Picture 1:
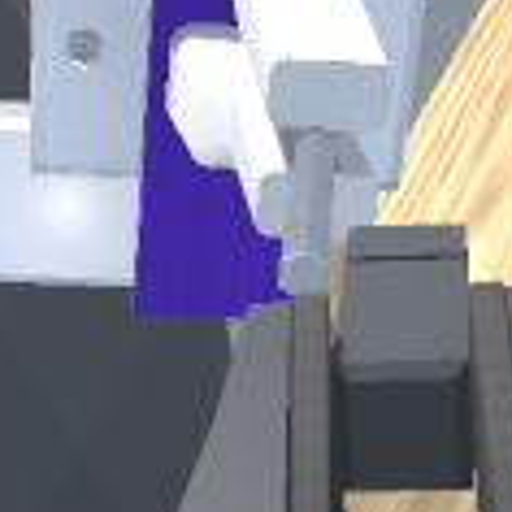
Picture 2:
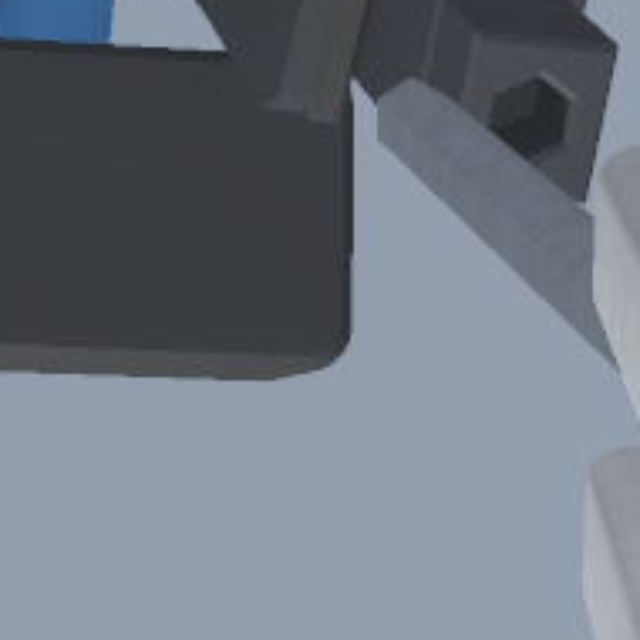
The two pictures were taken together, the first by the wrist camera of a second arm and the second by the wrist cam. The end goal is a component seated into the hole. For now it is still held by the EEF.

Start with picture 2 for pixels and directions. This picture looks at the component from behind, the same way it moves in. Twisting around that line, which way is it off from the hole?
Counterclockwise.
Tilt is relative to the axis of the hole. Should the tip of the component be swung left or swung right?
It should be swung left.
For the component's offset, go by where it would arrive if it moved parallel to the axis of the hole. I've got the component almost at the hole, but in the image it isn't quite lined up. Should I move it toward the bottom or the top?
bottom
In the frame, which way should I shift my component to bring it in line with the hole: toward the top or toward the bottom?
bottom
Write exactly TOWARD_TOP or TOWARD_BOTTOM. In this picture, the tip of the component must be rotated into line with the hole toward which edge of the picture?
TOWARD_TOP
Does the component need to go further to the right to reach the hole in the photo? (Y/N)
Y
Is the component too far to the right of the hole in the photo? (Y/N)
N
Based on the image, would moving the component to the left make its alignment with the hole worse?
Yes
